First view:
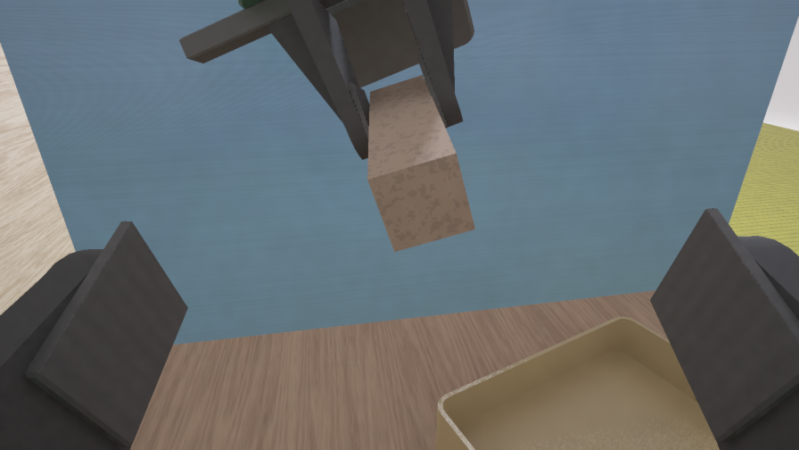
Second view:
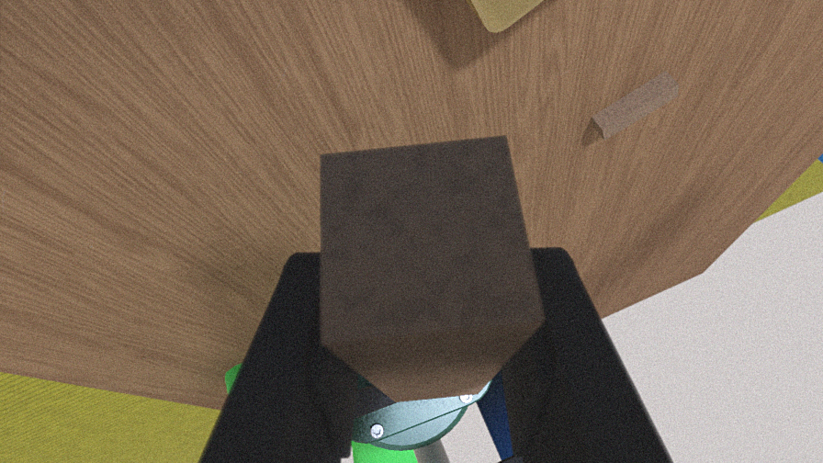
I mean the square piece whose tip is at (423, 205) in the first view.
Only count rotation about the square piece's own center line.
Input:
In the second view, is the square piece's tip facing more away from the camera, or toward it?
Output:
Away
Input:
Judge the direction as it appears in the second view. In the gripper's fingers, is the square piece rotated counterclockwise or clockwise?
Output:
Counterclockwise
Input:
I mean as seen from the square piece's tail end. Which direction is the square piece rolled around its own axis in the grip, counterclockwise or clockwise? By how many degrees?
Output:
5° counterclockwise
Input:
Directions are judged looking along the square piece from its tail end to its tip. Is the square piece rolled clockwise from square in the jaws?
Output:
No
